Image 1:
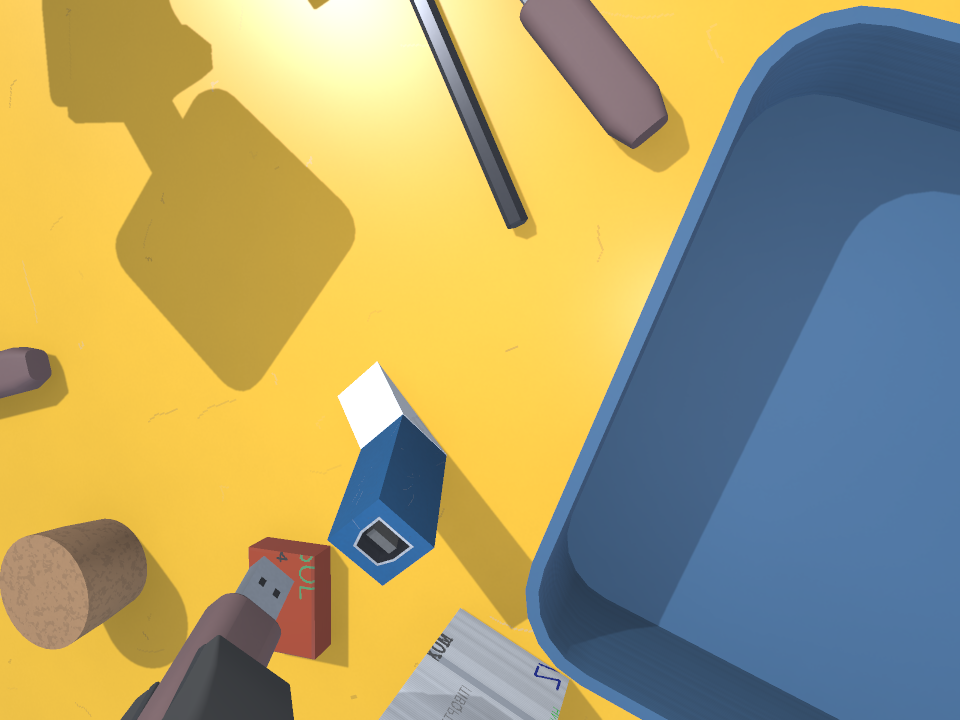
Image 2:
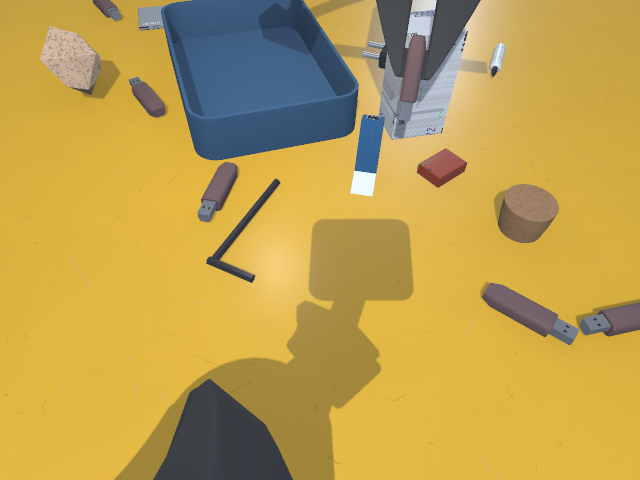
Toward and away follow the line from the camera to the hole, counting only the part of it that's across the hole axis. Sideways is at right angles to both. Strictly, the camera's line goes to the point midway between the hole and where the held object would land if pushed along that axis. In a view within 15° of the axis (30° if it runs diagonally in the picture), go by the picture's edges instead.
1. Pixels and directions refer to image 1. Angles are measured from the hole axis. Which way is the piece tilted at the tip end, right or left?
Right
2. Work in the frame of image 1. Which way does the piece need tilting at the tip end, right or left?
Left
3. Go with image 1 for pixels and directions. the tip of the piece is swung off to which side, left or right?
right
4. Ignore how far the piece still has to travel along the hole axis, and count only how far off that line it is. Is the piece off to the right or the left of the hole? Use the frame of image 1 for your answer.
It's off to the left.
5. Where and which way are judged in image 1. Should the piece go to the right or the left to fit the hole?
It should go to the right.
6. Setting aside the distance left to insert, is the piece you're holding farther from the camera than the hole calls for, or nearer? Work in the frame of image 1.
Farther
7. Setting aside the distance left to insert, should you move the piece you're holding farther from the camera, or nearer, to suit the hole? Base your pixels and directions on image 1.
Nearer
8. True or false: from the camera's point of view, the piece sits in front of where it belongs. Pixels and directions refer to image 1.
False
